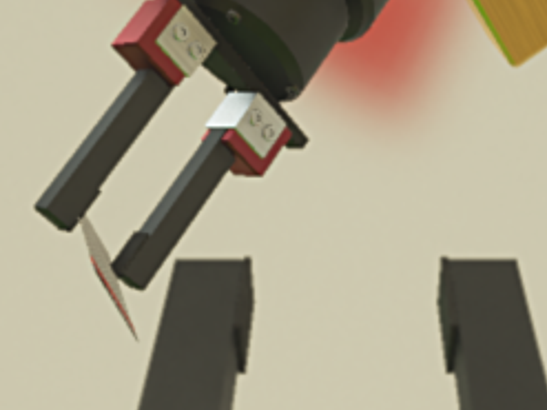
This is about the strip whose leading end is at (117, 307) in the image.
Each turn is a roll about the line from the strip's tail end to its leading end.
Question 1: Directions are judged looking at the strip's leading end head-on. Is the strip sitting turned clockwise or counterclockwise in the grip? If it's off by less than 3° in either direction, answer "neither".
clockwise
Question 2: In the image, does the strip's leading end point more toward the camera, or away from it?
toward
